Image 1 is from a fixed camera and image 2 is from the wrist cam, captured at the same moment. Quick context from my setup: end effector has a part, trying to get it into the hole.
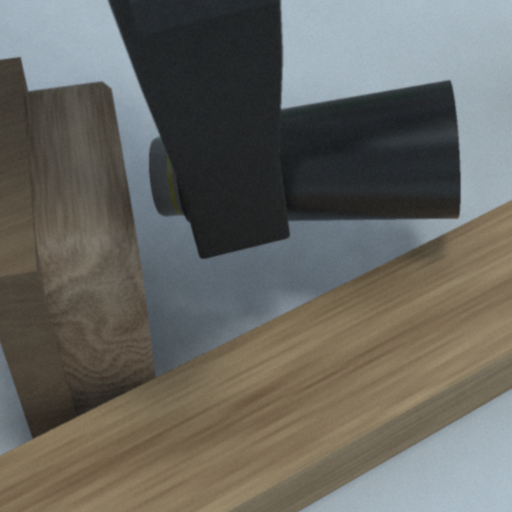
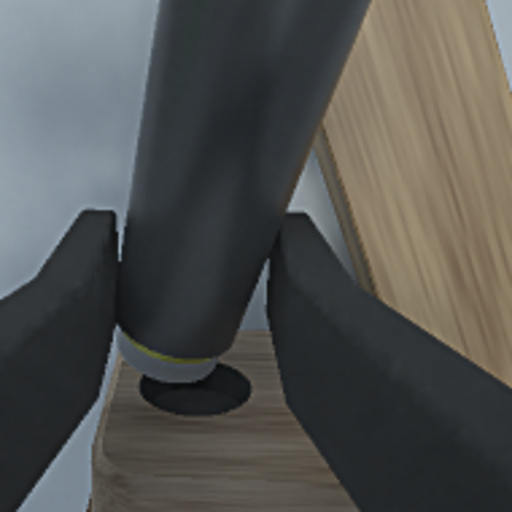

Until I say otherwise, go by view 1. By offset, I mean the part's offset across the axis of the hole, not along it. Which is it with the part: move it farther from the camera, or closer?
Move it closer to the camera, 2.5 mm.
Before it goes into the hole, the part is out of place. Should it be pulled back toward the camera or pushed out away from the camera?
Pulled back
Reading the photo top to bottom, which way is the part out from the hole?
Toward the top
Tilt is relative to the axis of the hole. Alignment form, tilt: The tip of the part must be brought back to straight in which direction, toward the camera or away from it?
The tip must be brought back 16° toward the camera.
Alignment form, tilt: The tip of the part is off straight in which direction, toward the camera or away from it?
The tip is off straight by 16° away from the camera.
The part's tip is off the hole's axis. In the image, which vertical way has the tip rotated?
Up
